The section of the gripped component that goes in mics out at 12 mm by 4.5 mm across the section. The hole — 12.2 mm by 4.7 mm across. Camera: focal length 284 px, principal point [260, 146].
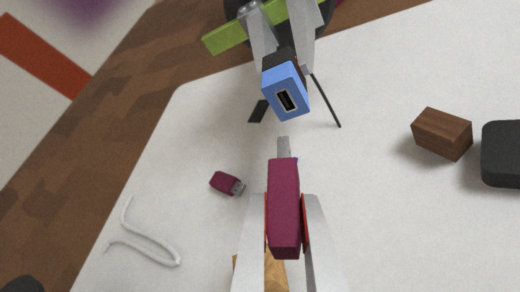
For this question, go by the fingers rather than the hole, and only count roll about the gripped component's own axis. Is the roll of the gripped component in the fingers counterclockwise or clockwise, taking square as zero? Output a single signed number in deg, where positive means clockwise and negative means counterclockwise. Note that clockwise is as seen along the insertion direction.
-11
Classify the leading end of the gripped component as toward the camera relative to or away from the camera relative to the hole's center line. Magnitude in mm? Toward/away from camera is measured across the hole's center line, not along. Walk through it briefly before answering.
Leading end at [284, 144], hole at [286, 101]
Gap along the axis ≈ 27.3 mm
Pushed straight in, it lands at [282, 102]
Its miss has a component of 0.9 px away from the camera
Scale that way ≈ 1.63 px/mm
Offset = 0.9 / 1.63 = 0.6 mm
Answer: Away, 0.6 mm
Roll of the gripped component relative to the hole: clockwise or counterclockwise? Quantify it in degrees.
Clockwise, 17 degrees
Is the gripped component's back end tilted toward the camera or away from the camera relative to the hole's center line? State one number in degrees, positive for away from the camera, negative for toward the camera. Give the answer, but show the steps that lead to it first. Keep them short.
Leading end at [284, 144]
30 mm back along its center line: [284, 213]
If it were straight, that would be at [287, 210]
The difference has a component of 3.7 px away from the camera
At about 1.4 px/mm, that's 3.7 / 1.4 = 2.6 mm
Its back end leans asin(2.6 / 30) = 5° that way, so its leading end points toward the camera
Answer: 5
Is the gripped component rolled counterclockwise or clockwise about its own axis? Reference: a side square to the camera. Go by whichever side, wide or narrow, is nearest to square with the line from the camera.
Counterclockwise
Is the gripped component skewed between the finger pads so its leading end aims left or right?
Right
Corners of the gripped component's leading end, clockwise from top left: [277, 136], [288, 135], [291, 152], [280, 153]
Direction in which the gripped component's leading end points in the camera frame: [0.05, -0.81, 0.59]
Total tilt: 5 degrees
